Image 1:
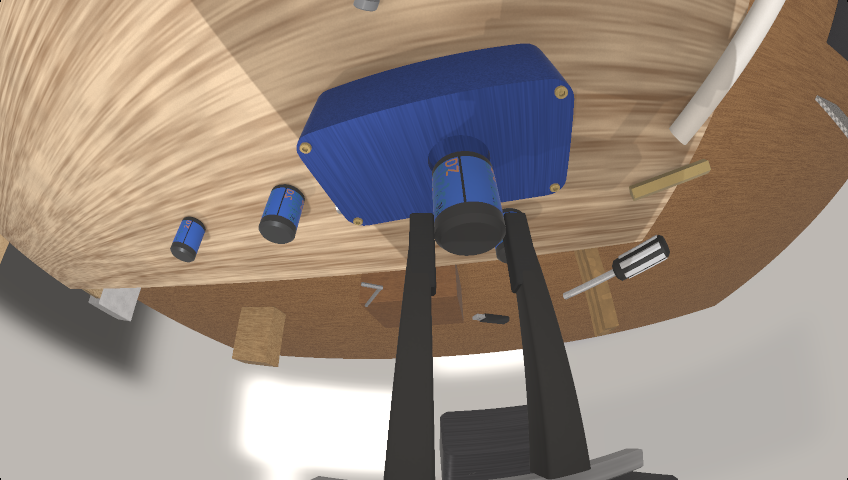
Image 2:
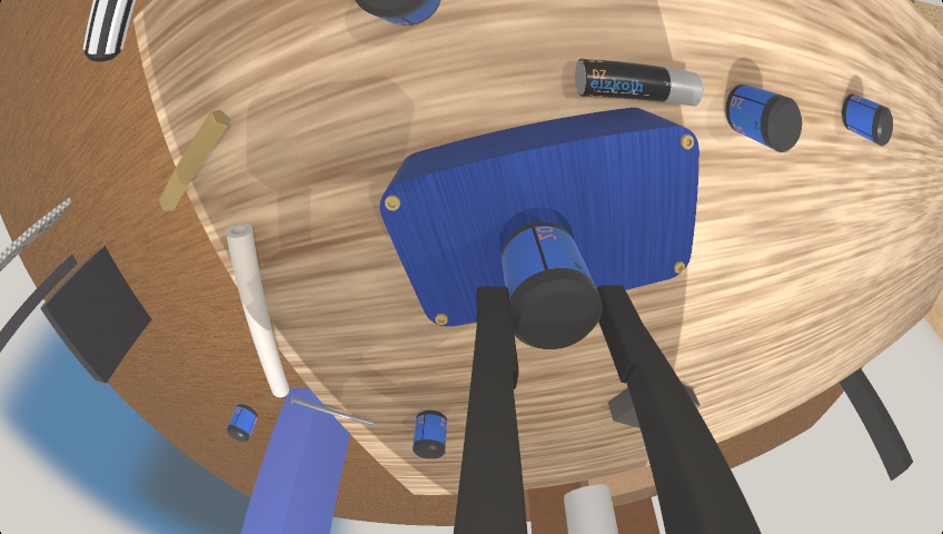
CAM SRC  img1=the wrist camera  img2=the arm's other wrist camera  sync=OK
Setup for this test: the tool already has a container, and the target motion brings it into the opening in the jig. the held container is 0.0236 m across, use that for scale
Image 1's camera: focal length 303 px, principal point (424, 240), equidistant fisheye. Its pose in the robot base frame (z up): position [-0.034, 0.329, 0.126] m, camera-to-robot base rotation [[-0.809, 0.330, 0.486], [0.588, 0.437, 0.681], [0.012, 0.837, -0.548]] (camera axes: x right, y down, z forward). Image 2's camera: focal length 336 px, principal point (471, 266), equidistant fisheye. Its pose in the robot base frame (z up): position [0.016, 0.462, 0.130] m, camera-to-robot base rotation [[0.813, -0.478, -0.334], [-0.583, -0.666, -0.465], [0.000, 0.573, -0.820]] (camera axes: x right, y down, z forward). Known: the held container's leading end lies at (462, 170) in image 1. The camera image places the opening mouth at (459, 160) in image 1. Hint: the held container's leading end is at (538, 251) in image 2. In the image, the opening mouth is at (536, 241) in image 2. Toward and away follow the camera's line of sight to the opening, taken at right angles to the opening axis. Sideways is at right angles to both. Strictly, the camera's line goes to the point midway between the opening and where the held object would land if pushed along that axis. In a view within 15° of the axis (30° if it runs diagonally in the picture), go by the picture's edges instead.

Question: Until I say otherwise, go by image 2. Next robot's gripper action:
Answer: It's lined up and straight, so slide it straight in.
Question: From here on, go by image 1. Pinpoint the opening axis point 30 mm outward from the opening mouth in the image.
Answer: (466, 219)
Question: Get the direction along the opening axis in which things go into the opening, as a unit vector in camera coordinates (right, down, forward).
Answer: [-0.01, -0.84, 0.55]
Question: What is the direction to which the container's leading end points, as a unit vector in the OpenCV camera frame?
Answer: [-0.01, -0.84, 0.55]
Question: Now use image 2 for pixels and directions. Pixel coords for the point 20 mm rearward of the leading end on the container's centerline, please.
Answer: (549, 291)
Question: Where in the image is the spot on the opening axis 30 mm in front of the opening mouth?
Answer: (554, 300)
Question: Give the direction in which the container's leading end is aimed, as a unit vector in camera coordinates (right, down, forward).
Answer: [0.00, -0.57, 0.82]
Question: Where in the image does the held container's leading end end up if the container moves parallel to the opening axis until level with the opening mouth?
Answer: (534, 241)
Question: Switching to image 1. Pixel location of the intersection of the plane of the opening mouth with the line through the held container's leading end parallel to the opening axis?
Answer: (460, 160)
